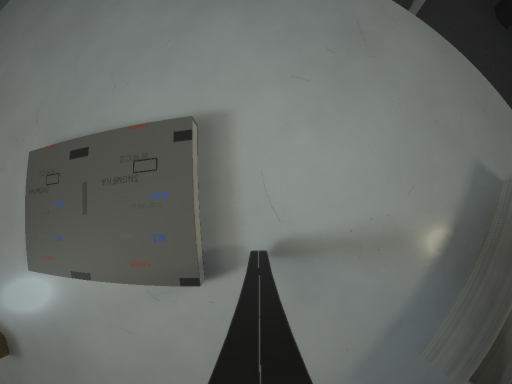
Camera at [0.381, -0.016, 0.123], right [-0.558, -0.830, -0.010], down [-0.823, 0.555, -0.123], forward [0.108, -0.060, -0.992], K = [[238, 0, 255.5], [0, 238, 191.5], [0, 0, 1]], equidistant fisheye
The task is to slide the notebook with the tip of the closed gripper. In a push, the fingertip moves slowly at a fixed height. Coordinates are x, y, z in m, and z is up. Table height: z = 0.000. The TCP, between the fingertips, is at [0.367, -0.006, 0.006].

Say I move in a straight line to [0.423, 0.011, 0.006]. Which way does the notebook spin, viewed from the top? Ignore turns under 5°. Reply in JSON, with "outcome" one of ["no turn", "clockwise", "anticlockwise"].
{"outcome": "anticlockwise"}

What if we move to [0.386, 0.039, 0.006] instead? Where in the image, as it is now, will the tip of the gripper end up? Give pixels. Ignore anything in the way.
[165, 269]
